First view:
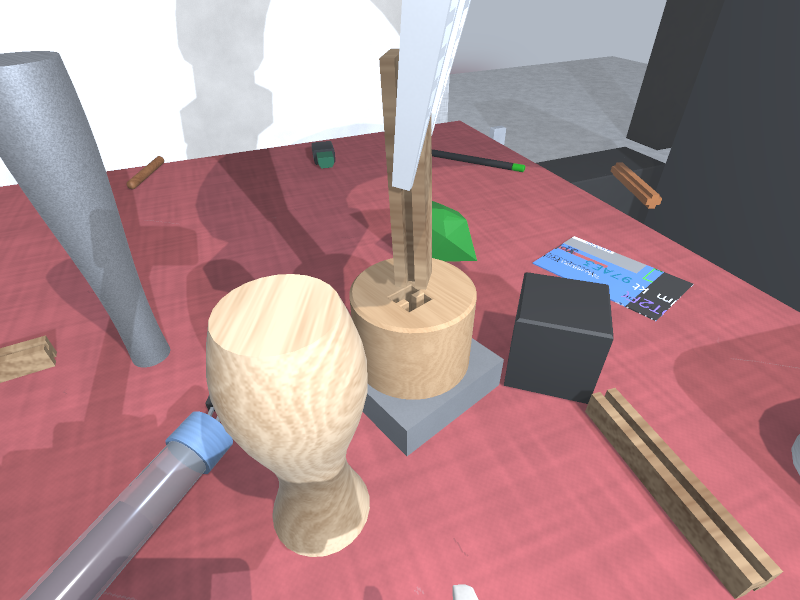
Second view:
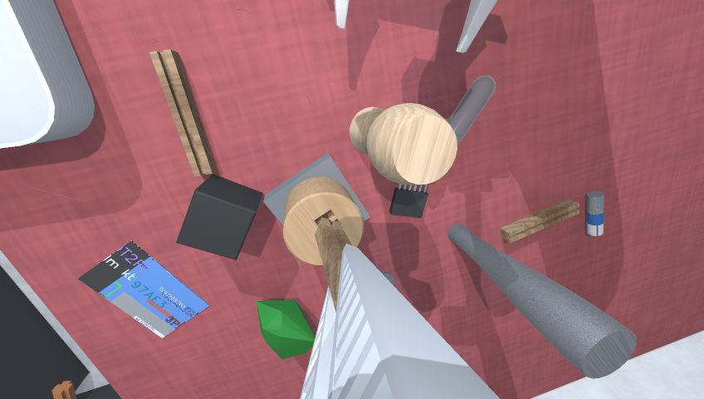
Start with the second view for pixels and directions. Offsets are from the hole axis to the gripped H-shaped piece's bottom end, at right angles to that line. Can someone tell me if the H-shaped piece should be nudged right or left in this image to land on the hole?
It should be nudged right.

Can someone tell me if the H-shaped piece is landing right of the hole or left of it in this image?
It's landing left of it.

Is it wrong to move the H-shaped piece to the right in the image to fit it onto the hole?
No

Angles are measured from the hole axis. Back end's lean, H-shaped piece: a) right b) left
a

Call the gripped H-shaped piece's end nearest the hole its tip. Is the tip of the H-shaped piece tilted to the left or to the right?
The tip is tilted to the left.

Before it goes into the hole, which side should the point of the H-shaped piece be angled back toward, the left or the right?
It should be angled back toward the right.

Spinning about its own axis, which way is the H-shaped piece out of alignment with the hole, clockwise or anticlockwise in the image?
It's out anticlockwise.

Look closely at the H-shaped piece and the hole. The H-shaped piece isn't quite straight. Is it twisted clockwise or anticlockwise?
anticlockwise
